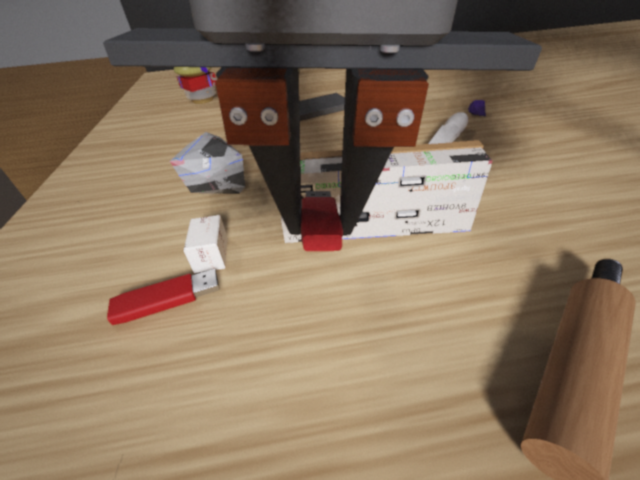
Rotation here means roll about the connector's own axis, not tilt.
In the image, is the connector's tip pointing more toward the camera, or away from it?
away
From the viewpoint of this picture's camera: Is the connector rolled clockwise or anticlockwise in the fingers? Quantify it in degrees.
0°
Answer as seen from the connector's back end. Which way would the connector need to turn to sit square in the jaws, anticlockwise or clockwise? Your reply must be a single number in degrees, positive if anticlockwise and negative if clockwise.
0
